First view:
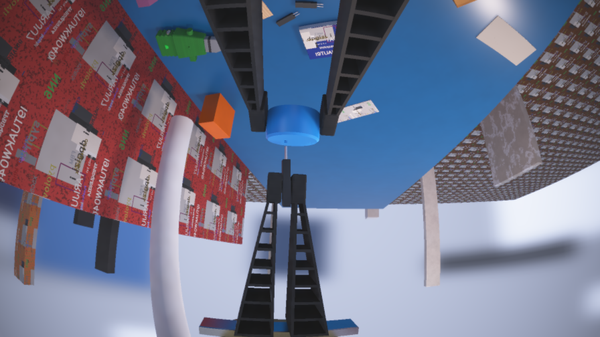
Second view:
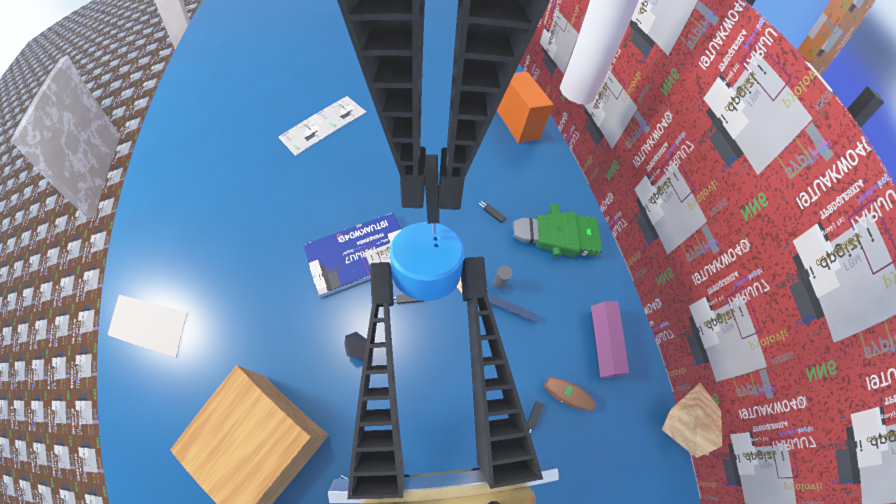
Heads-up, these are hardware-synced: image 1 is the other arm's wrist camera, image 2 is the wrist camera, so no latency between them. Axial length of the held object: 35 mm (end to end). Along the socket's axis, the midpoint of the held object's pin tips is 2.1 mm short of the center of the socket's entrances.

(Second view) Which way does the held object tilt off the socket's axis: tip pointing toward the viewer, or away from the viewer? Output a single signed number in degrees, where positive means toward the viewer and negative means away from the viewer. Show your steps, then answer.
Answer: Tip at (434, 230)
30 mm back along its center line: (431, 171)
If it were straight, that would be at (436, 172)
The difference has a component of 1.2 px away from the viewer
At about 1.79 px/mm, that's 1.2 / 1.79 = 0.7 mm
Its tail end leans asin(0.7 / 30) = 1° that way, so its tip points toward the viewer
Final answer: 1

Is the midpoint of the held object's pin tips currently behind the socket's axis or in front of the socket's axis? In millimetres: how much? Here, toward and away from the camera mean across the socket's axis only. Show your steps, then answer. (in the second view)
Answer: The second view: tip at (434, 230), socket at (436, 241)
The first view: tip at (285, 146), socket at (285, 141)
Let g be the gap along the axis, d the offset away from the second view's camera, and s the offset to the right in the second view
s ≈ -0.9 mm
In the second view it looks 4.6 mm out along the axis: 0.65 g + 0.76 d = 4.6
In the first view it looks 3.0 mm out along the axis: 0.98 g + 0.22 d - 0.02 s = 3.0
Solving: g = 2.1 mm, d = 4.3 mm
Final answer: Behind, 4.3 mm

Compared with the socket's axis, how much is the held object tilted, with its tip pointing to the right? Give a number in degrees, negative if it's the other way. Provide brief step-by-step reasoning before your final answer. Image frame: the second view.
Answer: Tip at (434, 230)
30 mm back along its center line: (431, 171)
If it were straight, that would be at (436, 172)
The difference has a component of 5.5 px to the left
At about 2.87 px/mm, that's 5.5 / 2.87 = 1.9 mm
Its tail end leans asin(1.9 / 30) = 4° that way, so its tip points to the right
Final answer: 4

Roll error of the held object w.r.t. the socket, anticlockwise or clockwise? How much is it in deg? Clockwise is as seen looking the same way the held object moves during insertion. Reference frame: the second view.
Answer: Clockwise, 6 deg

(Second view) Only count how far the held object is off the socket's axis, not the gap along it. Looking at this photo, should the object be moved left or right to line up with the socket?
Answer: It should be moved right.

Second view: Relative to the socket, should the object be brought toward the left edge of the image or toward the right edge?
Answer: It should be brought toward the right edge.
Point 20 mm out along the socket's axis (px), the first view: (283, 176)
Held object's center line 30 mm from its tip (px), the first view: (286, 198)
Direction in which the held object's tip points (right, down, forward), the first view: [-0.01, -1.00, 0.08]
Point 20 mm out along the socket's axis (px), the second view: (437, 206)
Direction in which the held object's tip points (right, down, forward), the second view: [0.01, 0.64, 0.77]
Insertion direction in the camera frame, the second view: [-0.05, 0.62, 0.78]
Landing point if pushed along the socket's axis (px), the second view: (434, 233)
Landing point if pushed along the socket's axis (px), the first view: (286, 143)

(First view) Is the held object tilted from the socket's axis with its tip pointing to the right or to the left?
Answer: Left

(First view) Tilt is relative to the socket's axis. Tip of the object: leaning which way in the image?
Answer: Left
